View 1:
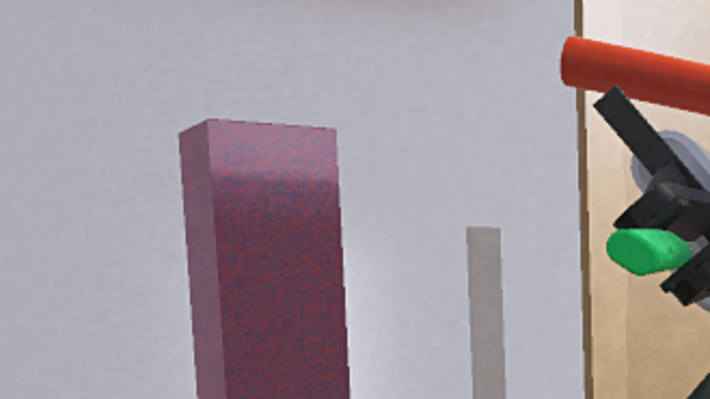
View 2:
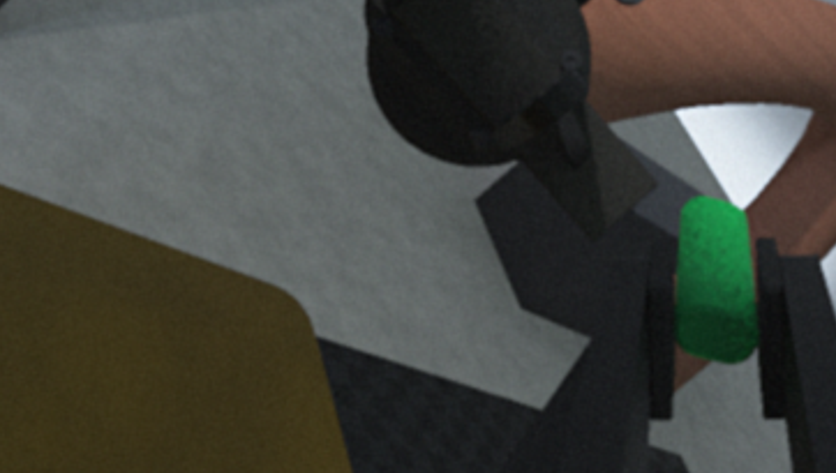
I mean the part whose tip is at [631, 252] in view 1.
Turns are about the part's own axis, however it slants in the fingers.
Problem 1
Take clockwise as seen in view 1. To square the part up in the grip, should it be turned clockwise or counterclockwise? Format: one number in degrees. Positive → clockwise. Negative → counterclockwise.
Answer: 17
